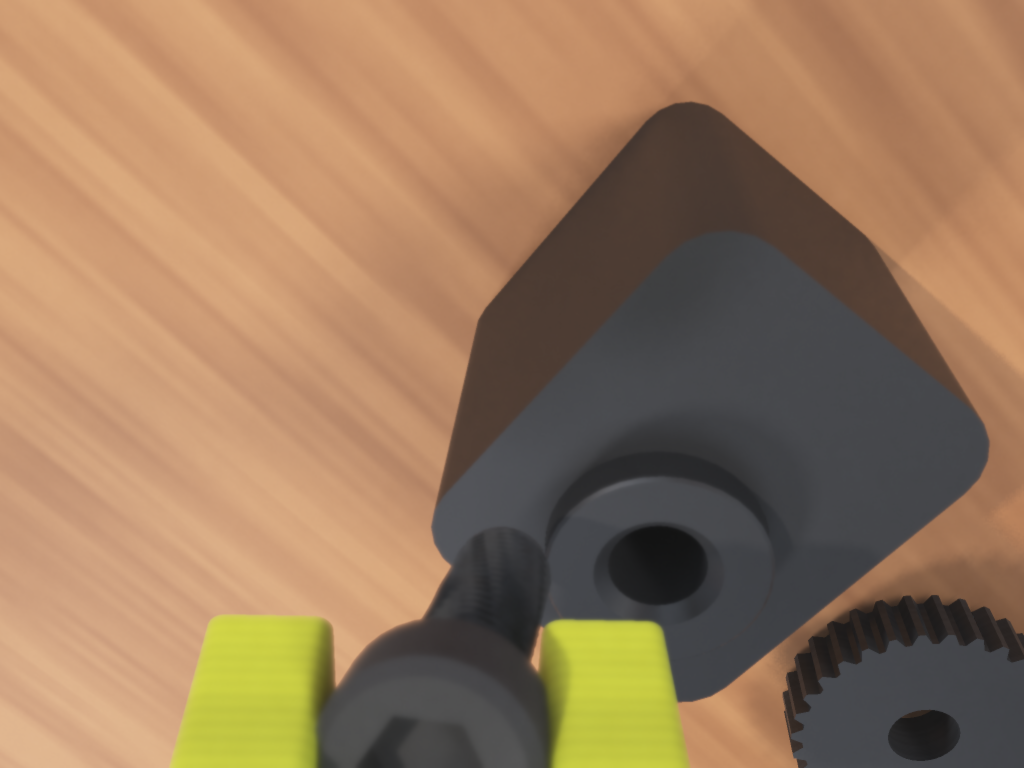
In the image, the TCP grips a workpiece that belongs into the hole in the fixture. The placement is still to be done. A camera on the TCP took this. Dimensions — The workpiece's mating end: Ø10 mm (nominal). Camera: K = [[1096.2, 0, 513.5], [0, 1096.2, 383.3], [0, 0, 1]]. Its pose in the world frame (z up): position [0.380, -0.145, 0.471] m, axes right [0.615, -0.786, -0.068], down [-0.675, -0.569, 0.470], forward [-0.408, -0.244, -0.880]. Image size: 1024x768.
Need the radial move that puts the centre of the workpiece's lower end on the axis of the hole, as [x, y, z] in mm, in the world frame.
[3.3, -18.7, 0.0]

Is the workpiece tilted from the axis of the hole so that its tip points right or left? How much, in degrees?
2 degrees right

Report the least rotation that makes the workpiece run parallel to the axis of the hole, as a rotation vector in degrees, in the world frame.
[14, -14, 0]

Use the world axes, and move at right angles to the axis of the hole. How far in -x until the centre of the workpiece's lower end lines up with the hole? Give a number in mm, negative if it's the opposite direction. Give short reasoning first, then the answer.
Move right ≈ 16.6 mm, along [0.63, -0.78, 0.00]
Move away from the camera ≈ 9.2 mm, along [-0.78, -0.63, 0.00]
x: 16.6 × 0.63 + 9.2 × -0.78 = 3.3 mm
Answer: -3.3

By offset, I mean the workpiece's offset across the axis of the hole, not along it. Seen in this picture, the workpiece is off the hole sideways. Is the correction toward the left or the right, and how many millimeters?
Toward the right, 16.6 mm

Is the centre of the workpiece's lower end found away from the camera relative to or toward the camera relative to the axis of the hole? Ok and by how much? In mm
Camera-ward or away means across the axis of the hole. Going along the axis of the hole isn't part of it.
9.2 mm toward

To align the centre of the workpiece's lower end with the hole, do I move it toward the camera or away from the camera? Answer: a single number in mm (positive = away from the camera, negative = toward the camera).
9.2

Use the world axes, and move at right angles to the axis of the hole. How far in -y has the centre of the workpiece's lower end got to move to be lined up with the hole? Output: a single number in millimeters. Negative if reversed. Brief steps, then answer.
Move right ≈ 16.6 mm, along [0.63, -0.78, 0.00]
Move away from the camera ≈ 9.2 mm, along [-0.78, -0.63, 0.00]
y: 16.6 × -0.78 + 9.2 × -0.63 = -18.7 mm
Answer: 18.7

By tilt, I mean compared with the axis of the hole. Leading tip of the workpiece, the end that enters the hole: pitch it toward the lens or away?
Toward the lens

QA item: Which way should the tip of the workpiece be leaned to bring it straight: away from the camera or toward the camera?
The tip should be leaned 20° toward the camera.

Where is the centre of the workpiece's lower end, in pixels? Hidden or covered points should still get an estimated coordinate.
(503, 572)

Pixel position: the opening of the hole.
(658, 575)

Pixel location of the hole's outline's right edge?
(709, 576)

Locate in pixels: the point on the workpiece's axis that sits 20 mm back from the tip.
(474, 646)

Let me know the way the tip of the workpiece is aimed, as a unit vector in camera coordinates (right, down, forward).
[0.11, -0.14, 0.98]

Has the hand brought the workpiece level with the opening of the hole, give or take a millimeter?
No

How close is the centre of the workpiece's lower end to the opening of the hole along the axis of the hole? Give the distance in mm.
12.1 mm

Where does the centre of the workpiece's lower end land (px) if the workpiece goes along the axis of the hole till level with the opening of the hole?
(511, 504)

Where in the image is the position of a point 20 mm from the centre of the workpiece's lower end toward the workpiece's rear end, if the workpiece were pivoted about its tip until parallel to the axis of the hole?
(485, 717)
